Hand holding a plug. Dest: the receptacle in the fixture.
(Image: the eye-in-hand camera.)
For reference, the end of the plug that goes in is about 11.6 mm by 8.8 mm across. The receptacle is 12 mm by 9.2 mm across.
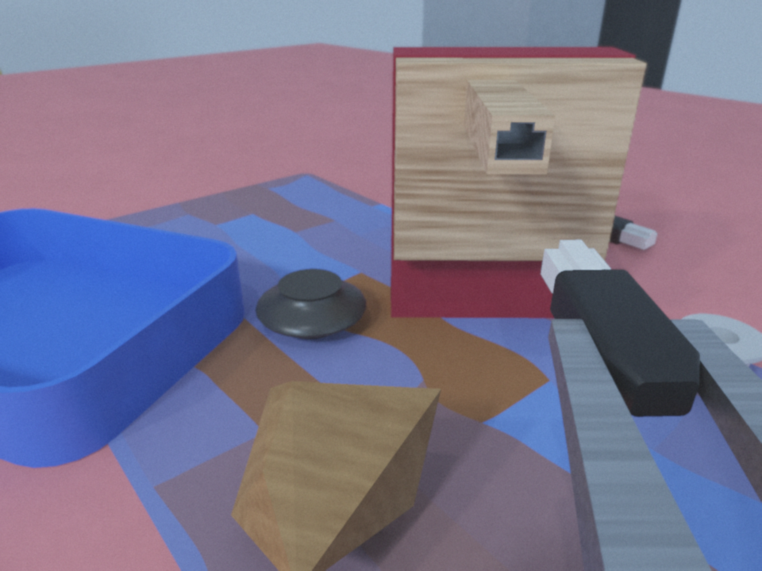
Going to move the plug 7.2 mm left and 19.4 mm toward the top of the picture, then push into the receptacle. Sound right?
No. Swing the plug's rear end 2 degrees left, pivoting on its leading end. Then make that move, and push it straight in.
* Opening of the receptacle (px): x=520, y=145
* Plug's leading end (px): x=566, y=260
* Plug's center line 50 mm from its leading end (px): x=663, y=398
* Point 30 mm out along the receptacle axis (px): x=547, y=182
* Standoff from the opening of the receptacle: 29.9 mm
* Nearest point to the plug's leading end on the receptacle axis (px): x=547, y=182
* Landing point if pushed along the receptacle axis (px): x=537, y=213
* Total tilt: 2 degrees
